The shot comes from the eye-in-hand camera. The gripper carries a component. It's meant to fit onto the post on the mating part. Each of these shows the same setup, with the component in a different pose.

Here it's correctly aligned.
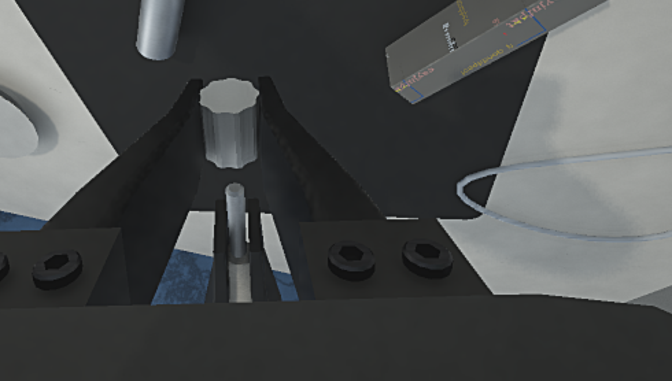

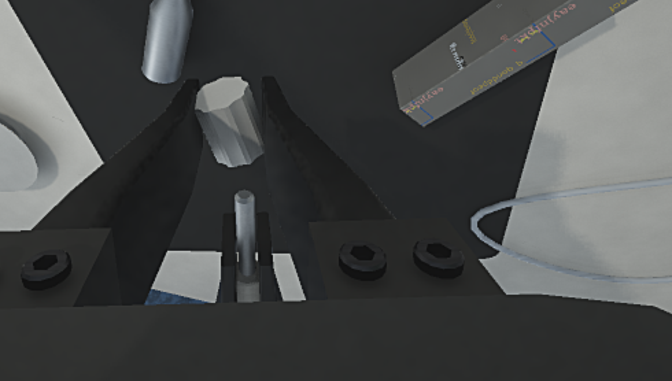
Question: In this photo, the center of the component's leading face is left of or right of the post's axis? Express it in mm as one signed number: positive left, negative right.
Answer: 0.0
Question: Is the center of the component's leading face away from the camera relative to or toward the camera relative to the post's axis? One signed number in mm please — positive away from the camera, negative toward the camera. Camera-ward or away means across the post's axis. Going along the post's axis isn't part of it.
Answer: 3.7
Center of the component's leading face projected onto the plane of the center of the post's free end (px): (243, 186)

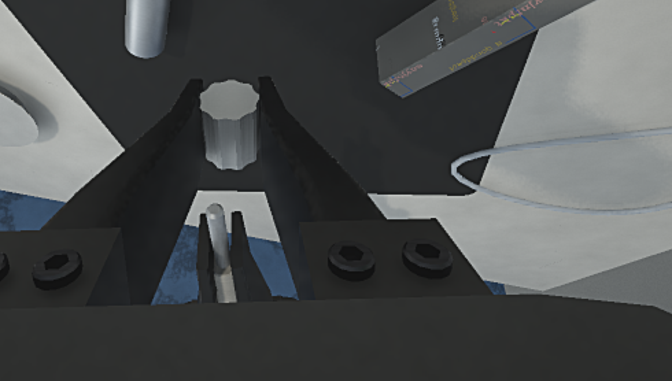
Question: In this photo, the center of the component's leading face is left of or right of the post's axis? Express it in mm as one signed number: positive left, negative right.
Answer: -8.8
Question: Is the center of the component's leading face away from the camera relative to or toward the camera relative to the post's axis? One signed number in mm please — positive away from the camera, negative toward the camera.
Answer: 3.4
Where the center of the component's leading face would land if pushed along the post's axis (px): (237, 196)

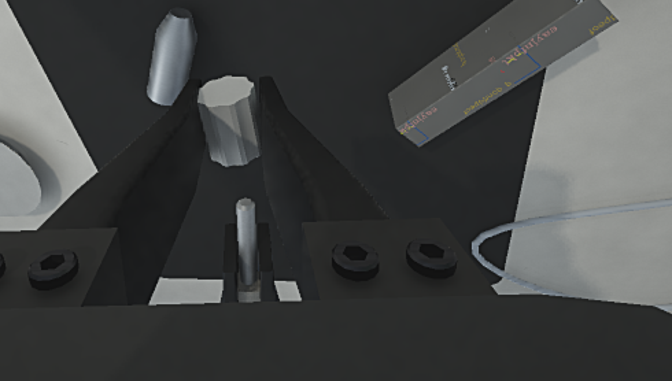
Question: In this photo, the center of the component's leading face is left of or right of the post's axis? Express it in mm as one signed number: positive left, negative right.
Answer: 1.8
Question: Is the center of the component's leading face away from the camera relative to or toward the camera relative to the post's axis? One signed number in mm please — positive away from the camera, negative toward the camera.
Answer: -2.7
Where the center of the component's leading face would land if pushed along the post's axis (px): (240, 207)

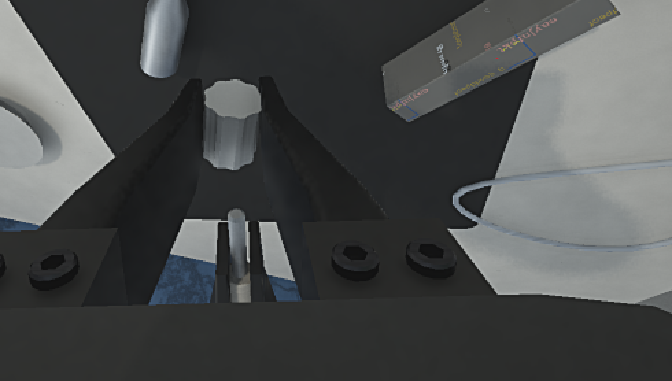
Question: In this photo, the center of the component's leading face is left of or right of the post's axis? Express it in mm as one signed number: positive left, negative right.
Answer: 1.1
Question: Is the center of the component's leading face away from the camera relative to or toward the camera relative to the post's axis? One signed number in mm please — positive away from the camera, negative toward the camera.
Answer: 0.4
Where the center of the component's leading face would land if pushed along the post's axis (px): (232, 213)

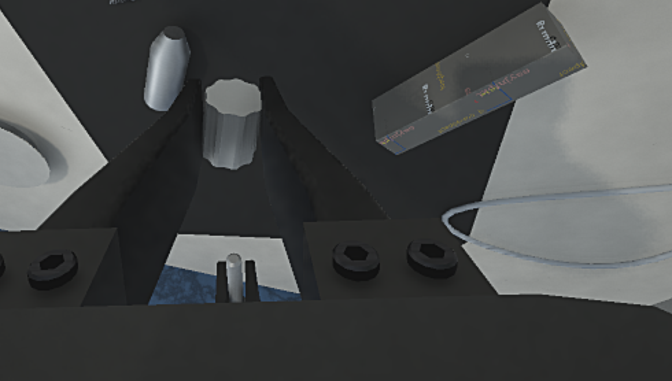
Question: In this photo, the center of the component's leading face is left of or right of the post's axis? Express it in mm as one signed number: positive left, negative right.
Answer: -0.7
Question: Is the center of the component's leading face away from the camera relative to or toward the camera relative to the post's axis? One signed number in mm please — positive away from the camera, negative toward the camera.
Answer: -1.1
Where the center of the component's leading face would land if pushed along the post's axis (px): (235, 260)

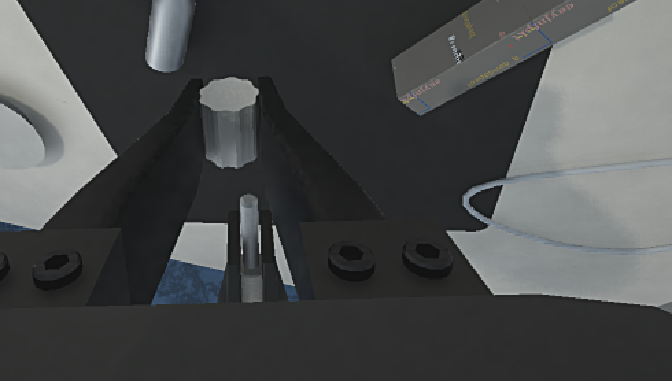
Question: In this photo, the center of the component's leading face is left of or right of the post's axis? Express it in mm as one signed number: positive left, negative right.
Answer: 4.6
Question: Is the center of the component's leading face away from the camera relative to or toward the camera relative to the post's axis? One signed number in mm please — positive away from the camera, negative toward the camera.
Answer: 0.4
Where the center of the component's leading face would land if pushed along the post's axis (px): (235, 198)
